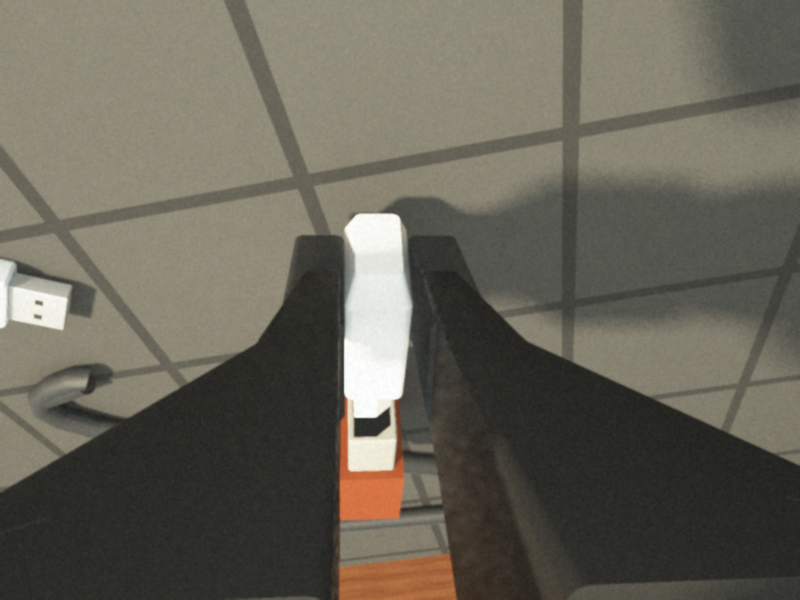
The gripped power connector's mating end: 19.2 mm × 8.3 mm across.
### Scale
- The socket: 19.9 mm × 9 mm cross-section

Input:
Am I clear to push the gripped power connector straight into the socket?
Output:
Yes. It's lined up and straight, so push it straight in.
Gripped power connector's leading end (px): [371, 381]
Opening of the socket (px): [371, 400]
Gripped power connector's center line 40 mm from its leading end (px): [377, 265]
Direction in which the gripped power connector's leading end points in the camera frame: [-0.06, 0.64, 0.76]
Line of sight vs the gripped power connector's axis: 33 degrees
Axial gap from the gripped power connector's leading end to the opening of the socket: 8.5 mm
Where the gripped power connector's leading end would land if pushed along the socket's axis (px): [370, 400]
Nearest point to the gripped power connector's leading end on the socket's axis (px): [372, 381]
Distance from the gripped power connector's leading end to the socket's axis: 0.2 mm
